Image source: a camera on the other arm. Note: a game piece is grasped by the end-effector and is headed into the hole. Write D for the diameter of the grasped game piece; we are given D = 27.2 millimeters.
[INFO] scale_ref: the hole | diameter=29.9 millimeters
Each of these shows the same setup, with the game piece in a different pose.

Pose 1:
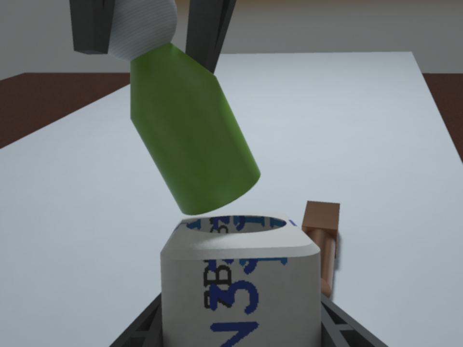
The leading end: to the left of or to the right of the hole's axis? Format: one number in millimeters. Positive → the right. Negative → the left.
-4.4

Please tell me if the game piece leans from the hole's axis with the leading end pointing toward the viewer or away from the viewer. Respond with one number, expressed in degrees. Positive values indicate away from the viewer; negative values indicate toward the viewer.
14

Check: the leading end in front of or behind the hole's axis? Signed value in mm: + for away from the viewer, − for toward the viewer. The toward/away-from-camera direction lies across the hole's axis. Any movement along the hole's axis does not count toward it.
4.9

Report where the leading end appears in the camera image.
(221, 191)

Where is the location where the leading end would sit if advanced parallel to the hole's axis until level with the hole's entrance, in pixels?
(221, 220)

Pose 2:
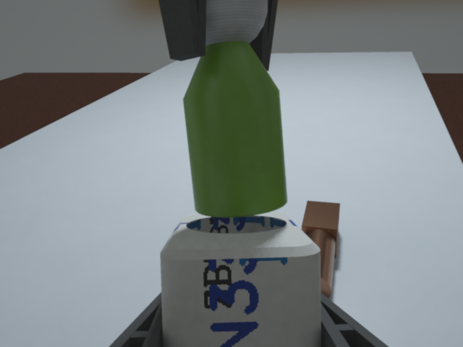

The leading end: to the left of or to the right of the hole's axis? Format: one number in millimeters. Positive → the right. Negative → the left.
1.5

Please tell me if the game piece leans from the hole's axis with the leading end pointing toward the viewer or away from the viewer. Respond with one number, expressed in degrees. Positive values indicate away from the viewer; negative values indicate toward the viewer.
5

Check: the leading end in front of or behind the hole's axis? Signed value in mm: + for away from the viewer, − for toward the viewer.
-1.4

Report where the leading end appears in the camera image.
(241, 205)

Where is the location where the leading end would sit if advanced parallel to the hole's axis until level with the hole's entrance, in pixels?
(241, 223)

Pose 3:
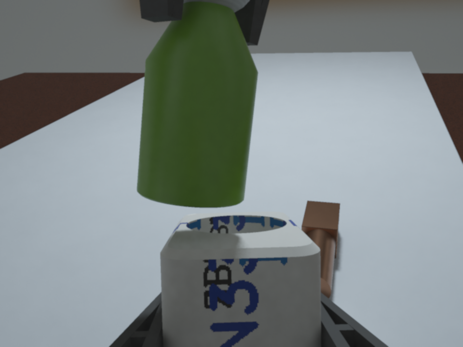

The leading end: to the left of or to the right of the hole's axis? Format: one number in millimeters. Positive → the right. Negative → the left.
-12.2

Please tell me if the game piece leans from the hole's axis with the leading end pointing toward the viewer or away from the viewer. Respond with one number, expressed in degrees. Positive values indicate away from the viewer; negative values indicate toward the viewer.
6

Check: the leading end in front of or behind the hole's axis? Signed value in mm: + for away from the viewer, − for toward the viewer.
-16.0

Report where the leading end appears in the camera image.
(191, 195)

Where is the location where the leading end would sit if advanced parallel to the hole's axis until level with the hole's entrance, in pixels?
(192, 235)

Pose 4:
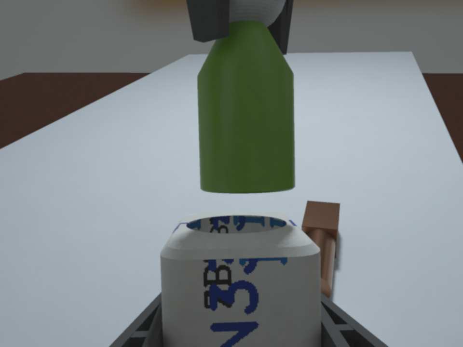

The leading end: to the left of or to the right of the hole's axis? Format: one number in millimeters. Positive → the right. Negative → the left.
3.5

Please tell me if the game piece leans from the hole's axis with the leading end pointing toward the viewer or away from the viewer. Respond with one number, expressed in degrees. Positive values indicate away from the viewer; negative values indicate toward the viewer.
0

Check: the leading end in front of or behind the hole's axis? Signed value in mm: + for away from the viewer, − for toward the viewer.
-3.4

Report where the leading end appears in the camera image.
(247, 188)

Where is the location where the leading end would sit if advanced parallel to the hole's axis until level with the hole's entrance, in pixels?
(248, 225)

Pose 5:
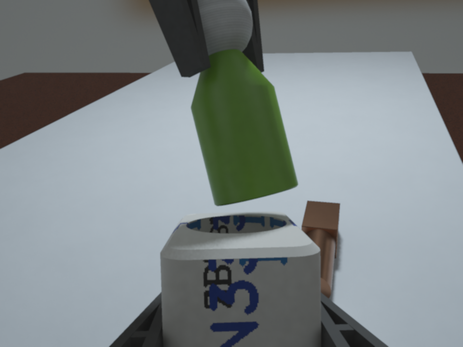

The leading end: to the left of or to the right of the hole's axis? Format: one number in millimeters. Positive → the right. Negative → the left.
6.4

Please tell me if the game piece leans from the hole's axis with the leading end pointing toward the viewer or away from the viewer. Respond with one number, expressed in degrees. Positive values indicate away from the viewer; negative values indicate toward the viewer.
-3

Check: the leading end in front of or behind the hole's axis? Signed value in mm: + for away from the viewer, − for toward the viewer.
8.4

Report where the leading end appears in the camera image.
(256, 195)

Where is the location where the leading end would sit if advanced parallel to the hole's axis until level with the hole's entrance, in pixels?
(257, 218)

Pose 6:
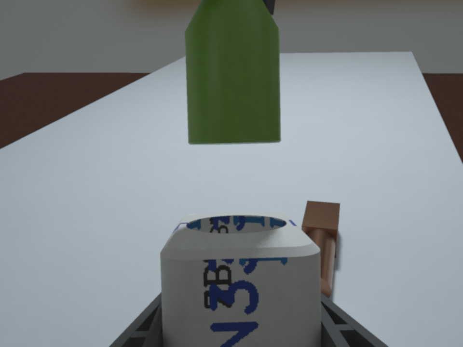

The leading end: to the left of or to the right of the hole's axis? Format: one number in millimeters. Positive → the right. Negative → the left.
0.0

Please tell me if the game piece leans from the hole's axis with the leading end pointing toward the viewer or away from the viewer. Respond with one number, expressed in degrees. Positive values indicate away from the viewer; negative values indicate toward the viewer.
0

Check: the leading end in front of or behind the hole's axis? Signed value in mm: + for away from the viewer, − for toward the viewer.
0.0

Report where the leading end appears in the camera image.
(234, 143)

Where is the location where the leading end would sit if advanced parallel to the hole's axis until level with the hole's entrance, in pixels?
(236, 223)

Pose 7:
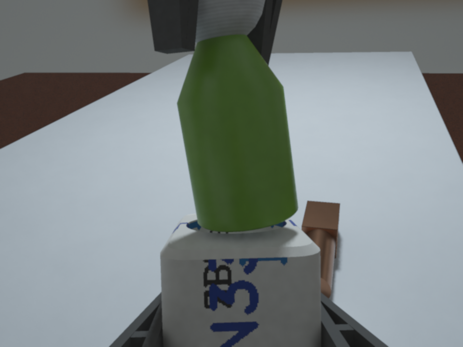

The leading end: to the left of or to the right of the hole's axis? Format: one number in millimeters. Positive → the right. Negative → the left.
3.3

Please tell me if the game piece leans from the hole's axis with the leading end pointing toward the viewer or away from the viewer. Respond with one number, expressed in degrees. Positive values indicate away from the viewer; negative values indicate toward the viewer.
8

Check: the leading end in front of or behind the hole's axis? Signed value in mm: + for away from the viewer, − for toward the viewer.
-11.3

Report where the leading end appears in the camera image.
(247, 214)

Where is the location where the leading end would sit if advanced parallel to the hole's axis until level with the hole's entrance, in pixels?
(248, 230)

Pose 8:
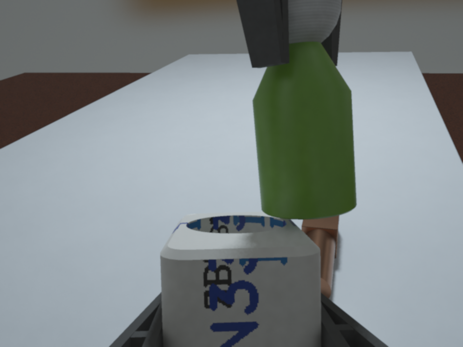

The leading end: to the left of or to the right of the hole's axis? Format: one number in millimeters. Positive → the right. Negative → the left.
21.1

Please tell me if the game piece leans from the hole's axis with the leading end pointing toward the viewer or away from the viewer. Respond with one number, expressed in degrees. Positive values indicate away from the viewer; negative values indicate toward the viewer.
6

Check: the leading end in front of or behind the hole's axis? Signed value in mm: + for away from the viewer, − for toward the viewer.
-0.3

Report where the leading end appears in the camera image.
(308, 207)

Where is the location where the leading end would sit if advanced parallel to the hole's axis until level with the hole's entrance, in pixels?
(308, 223)
